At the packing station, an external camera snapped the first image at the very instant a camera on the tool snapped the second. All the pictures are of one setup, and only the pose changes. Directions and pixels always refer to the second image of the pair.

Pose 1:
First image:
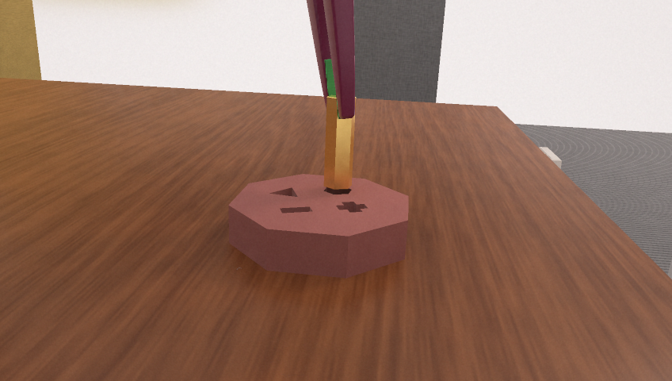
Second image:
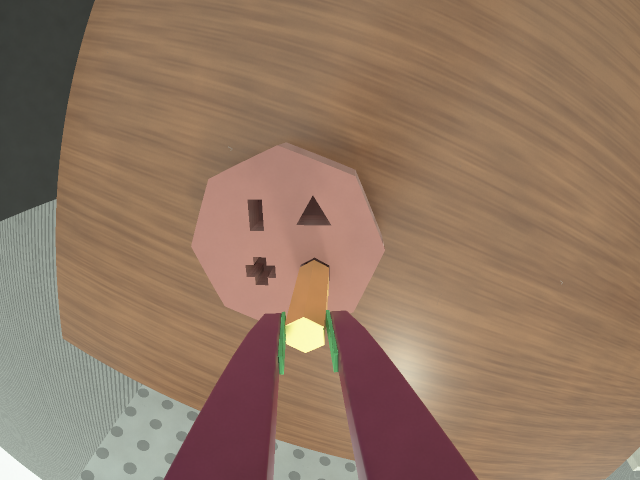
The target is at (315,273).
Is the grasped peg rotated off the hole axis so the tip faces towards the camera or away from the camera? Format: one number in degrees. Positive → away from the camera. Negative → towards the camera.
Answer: 0.0
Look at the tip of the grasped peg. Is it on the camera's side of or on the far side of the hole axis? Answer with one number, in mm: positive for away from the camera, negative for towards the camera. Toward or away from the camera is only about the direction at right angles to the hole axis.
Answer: -0.1
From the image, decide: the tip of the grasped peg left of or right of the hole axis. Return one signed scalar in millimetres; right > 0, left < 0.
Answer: 0.0
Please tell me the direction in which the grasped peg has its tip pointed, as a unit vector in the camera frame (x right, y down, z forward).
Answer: [0.06, -0.35, 0.94]
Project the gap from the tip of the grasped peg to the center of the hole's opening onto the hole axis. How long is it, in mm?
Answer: 2.8 mm

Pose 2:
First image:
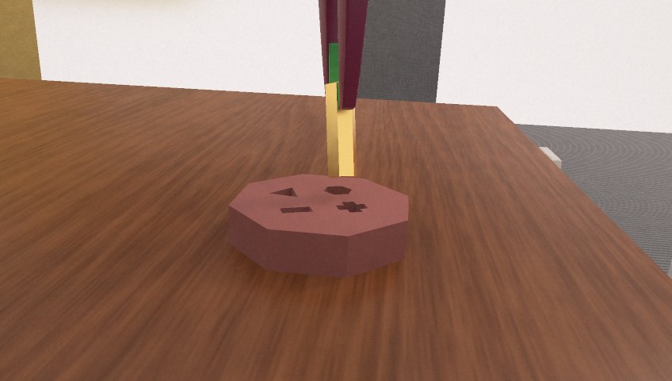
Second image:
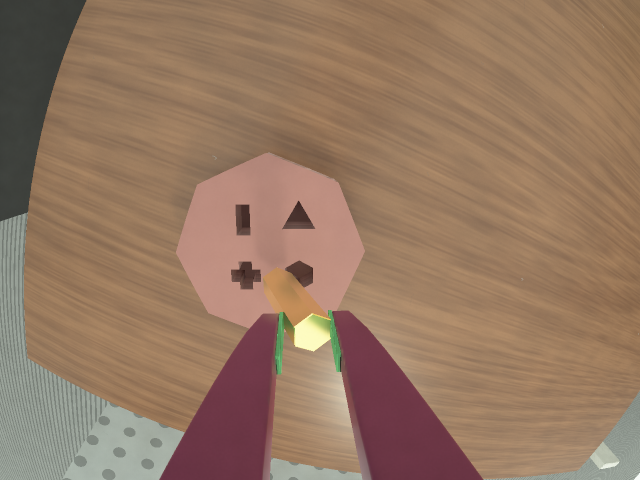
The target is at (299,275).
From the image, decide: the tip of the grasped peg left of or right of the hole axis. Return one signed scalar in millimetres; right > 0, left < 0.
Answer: -12.2
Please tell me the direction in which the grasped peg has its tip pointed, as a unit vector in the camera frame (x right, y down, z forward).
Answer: [-0.36, -0.25, 0.90]
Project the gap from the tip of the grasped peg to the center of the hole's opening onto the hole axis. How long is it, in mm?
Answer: 12.7 mm
